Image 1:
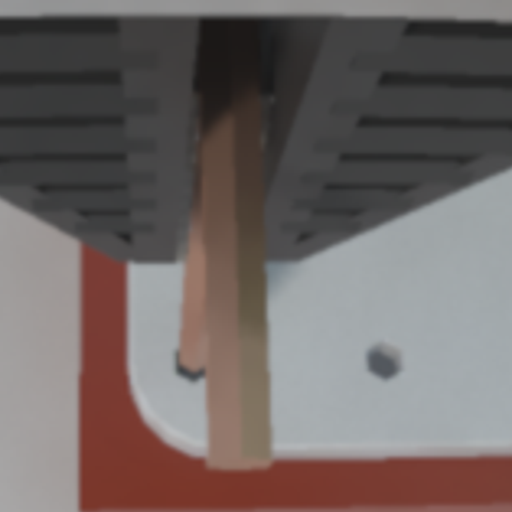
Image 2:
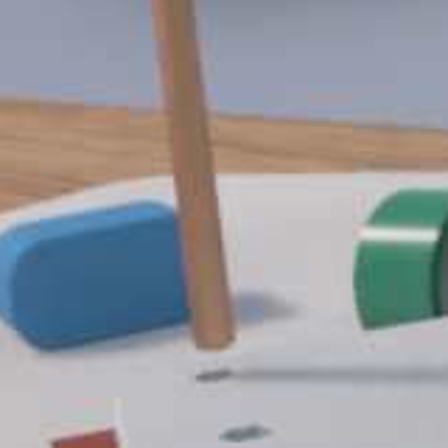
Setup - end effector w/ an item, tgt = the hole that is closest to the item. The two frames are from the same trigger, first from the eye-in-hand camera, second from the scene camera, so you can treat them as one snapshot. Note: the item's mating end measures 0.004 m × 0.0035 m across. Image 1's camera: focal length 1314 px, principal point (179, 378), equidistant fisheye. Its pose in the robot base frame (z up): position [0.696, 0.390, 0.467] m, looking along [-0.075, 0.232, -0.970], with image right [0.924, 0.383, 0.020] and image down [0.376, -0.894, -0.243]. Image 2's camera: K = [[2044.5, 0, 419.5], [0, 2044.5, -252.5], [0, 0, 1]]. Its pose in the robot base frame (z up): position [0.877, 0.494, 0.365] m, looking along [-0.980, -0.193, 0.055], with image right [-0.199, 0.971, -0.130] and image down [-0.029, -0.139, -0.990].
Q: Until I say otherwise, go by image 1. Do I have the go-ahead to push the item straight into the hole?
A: Yes. It's lined up and straight, so guide it straight in.
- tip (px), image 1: (194, 355)
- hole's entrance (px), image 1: (193, 361)
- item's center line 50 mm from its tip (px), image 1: (211, 192)
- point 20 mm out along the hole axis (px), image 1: (199, 311)
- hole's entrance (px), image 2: (219, 374)
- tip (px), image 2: (215, 347)
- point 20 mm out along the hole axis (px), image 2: (193, 167)
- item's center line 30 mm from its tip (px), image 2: (176, 38)
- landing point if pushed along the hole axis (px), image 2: (219, 374)
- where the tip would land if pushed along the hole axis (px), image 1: (193, 361)

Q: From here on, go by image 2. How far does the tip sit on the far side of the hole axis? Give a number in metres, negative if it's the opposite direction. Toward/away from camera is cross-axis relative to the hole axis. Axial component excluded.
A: 0.0000

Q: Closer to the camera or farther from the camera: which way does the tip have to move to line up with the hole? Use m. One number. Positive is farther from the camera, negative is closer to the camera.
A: 0.0000

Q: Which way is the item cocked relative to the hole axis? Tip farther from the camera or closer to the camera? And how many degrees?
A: 0 degrees
